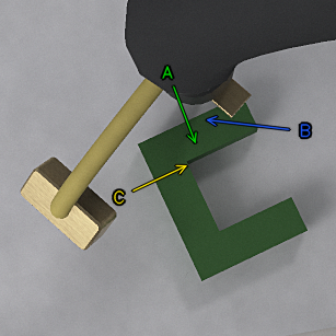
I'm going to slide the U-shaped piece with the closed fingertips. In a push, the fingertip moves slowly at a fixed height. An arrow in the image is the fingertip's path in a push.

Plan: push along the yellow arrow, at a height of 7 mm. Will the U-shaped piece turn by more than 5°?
Yes
